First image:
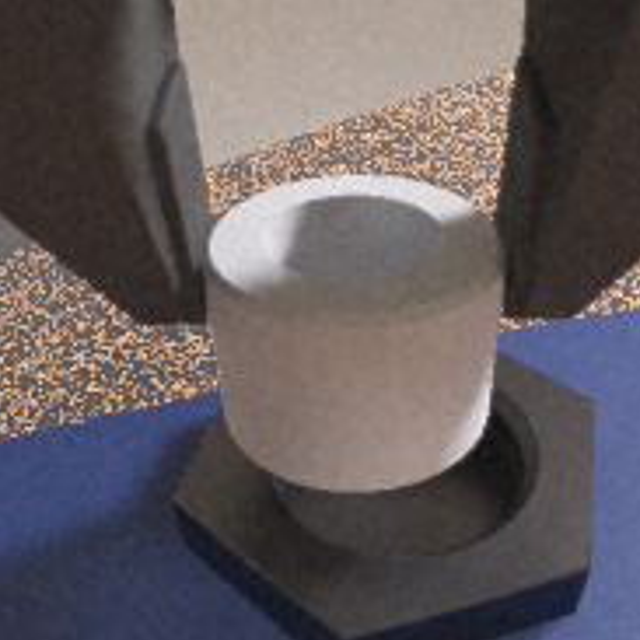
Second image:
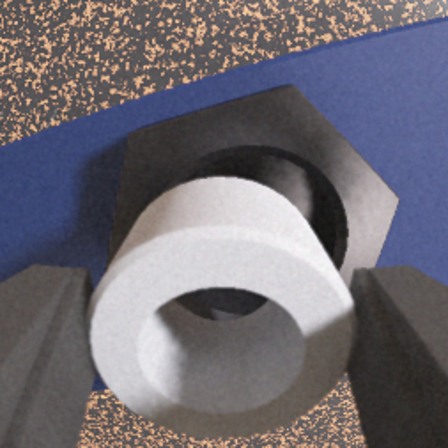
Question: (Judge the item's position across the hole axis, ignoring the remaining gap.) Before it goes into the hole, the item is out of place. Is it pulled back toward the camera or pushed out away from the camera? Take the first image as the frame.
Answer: Pulled back
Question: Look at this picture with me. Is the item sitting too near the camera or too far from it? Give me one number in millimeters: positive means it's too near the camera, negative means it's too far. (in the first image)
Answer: +1.0 mm
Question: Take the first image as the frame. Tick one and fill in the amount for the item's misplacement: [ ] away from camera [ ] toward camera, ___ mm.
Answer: Toward camera, 1.0 mm
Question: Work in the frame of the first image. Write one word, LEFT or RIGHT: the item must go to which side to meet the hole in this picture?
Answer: RIGHT
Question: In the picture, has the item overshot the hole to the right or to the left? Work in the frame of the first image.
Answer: It has overshot to the left.
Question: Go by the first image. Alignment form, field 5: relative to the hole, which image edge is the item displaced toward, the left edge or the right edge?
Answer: Left edge
